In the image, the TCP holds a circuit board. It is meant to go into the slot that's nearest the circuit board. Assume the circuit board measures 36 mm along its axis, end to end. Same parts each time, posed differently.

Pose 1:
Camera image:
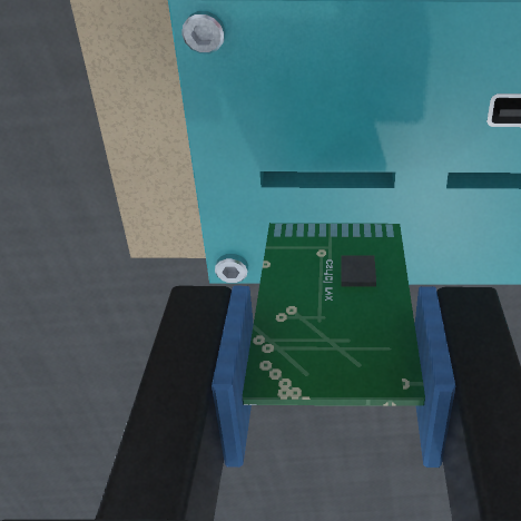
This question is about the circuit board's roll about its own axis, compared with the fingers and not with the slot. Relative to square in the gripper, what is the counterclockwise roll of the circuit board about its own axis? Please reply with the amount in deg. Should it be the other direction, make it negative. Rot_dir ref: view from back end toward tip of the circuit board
0
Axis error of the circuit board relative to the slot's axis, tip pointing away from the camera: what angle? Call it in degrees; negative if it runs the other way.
0
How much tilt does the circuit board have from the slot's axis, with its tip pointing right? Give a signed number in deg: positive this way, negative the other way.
0
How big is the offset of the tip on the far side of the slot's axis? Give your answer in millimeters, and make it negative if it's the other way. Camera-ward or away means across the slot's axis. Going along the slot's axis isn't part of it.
4.0
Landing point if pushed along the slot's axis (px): [334, 196]
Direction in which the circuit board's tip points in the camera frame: [0.00, -0.52, 0.85]

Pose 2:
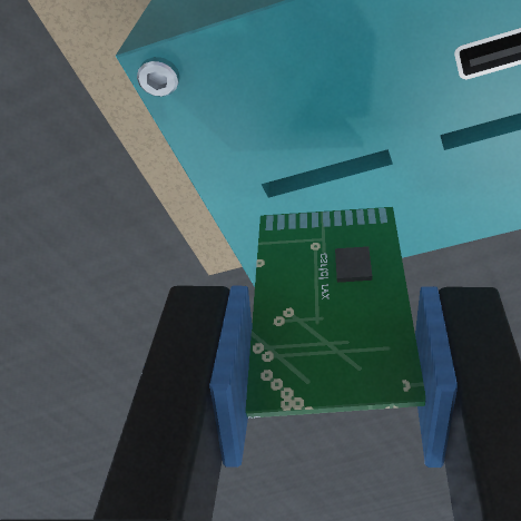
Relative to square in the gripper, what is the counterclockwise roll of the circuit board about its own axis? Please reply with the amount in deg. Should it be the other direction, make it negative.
3
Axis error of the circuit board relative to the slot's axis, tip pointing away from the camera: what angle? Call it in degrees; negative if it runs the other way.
-4
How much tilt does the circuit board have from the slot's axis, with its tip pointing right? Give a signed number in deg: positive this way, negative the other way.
-1
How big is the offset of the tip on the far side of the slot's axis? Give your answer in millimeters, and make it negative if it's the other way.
0.3
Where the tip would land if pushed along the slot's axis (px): [326, 175]
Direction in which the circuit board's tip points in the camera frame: [-0.05, -0.63, 0.77]

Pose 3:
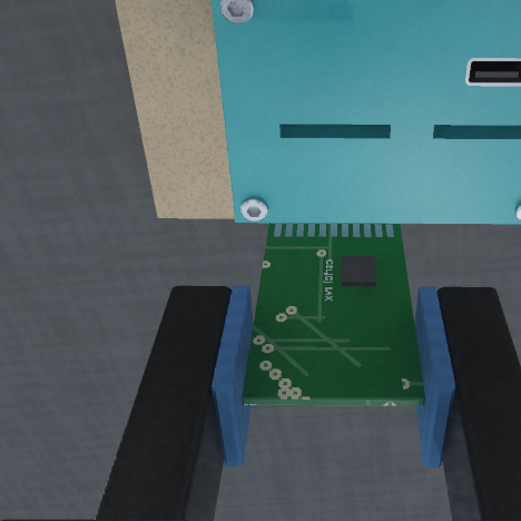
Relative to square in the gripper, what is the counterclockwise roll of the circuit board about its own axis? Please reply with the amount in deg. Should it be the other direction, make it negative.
0
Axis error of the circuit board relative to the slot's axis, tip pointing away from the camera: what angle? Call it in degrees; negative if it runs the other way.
0
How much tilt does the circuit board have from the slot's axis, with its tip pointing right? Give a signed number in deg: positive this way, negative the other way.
0
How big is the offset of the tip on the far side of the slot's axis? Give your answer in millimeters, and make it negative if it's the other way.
0.0
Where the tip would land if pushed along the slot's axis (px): [335, 131]
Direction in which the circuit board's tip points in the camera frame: [0.00, -0.52, 0.85]

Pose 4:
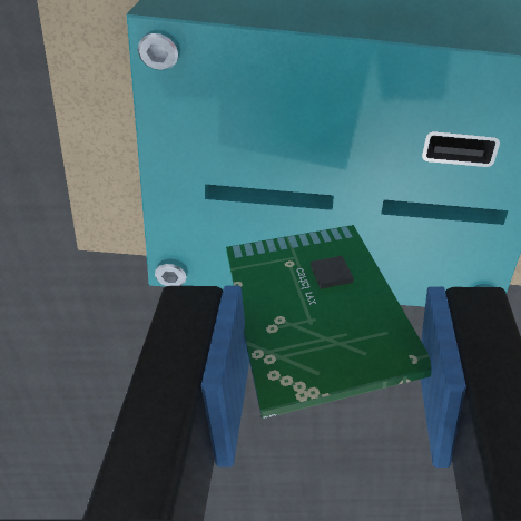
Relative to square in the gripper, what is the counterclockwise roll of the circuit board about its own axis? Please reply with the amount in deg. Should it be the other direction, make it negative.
1
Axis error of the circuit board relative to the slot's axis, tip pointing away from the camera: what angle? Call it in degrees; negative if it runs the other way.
8
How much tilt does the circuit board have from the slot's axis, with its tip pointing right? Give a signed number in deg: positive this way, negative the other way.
-16
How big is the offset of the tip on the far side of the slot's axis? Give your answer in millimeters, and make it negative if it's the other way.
-0.9
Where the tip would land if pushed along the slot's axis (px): [295, 197]
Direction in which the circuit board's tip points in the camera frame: [-0.29, -0.42, 0.86]

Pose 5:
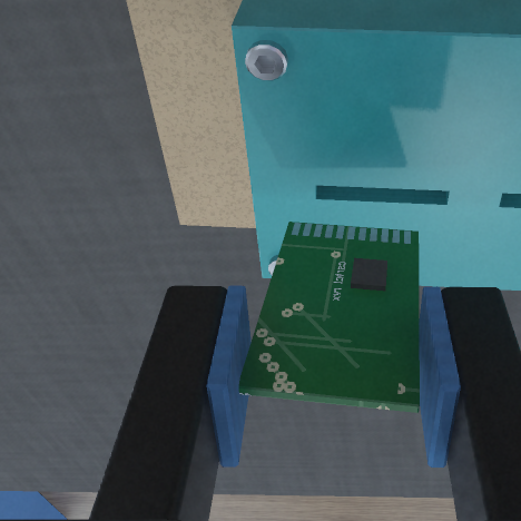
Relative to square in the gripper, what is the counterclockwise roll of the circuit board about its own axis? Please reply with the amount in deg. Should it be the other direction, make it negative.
0
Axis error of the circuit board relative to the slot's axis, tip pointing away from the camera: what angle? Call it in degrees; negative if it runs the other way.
9
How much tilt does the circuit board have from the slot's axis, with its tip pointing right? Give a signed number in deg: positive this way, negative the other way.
3
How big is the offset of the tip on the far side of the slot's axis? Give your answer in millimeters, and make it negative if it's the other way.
-0.1
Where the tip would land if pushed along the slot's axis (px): [355, 193]
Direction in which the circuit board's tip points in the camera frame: [0.12, -0.50, 0.86]
